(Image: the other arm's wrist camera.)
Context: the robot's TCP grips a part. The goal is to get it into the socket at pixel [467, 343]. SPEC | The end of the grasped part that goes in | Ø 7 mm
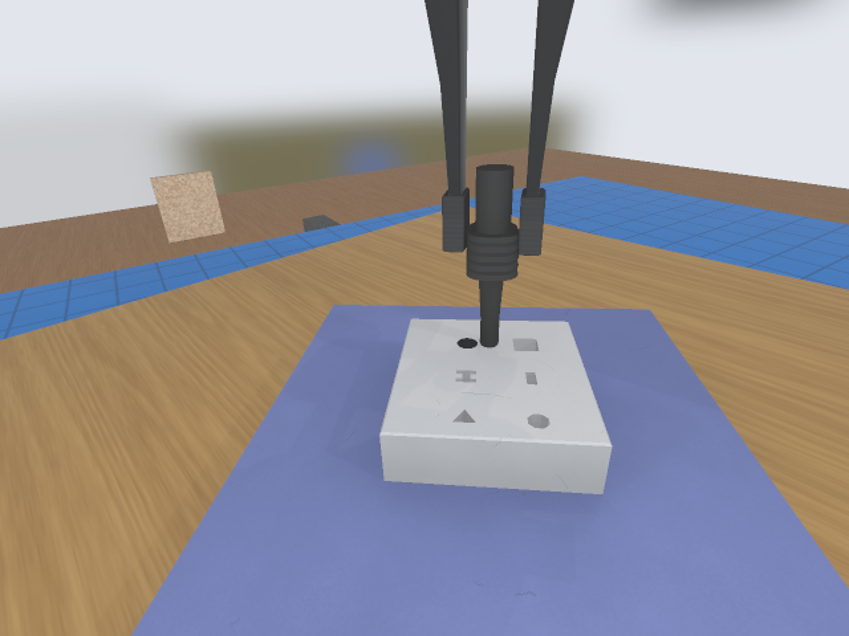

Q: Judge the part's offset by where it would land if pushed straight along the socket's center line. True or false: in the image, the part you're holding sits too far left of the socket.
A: False

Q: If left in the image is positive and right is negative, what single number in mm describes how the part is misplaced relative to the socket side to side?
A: -8.2 mm

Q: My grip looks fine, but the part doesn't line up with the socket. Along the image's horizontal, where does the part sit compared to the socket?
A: To the right of it.
